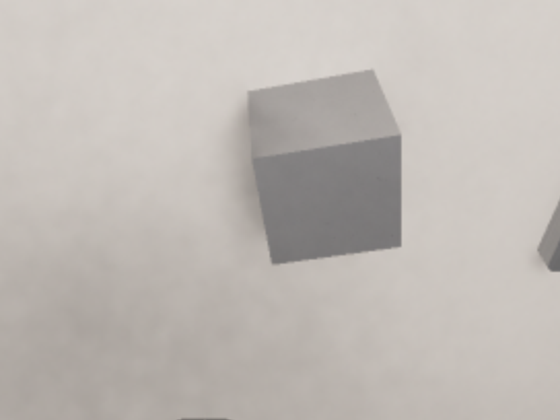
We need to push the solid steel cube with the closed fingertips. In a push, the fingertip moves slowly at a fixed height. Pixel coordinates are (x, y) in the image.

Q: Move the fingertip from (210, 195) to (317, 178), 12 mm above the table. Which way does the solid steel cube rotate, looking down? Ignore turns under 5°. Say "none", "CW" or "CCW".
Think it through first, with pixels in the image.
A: In the image, it goes mostly right.
The center of mass is at (322, 167). Projected to the push's height, it's at (318, 149).
The push's line passes below the center of mass.
Pushing right, below the center of mass, turns it counterclockwise.
Answer: CCW
